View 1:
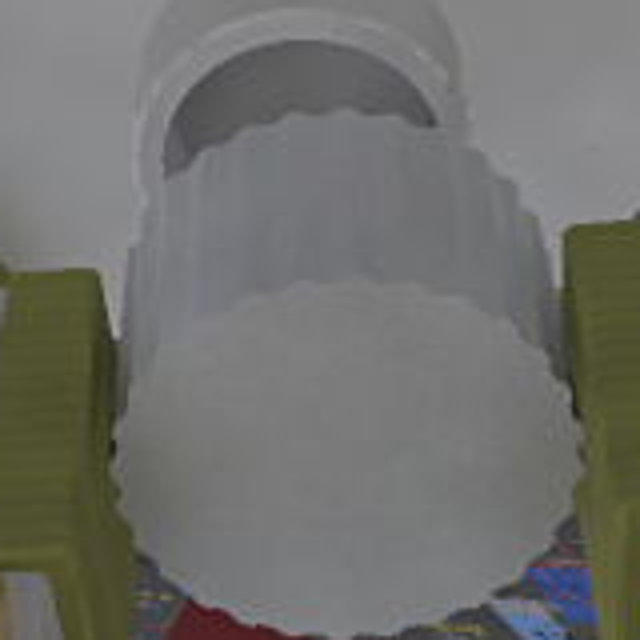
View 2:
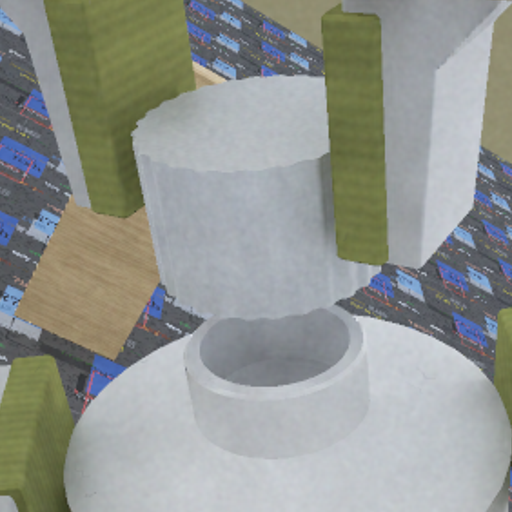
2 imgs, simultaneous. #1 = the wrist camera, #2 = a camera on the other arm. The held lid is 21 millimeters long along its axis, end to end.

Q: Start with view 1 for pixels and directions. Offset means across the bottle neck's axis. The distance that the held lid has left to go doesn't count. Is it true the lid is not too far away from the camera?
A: No
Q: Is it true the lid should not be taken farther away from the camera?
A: Yes
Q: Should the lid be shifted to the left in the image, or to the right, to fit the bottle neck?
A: It should be shifted to the left.
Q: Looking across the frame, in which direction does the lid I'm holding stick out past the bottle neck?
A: To the right.
